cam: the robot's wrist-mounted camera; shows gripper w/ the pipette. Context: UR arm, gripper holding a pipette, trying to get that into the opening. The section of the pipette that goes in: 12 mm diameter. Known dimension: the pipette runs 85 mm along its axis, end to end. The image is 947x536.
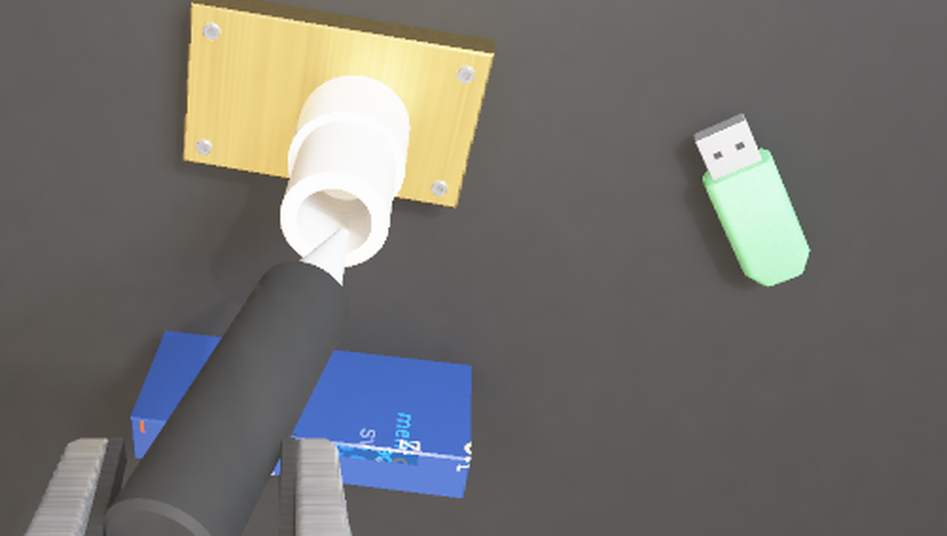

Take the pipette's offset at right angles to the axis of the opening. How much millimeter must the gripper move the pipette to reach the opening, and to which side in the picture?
2.3 mm to the left

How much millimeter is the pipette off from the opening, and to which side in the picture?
2.3 mm to the right

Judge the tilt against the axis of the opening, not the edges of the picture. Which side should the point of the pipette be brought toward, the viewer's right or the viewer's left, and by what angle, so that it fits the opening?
The viewer's left, 10°

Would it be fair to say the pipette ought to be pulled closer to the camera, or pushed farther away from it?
pushed
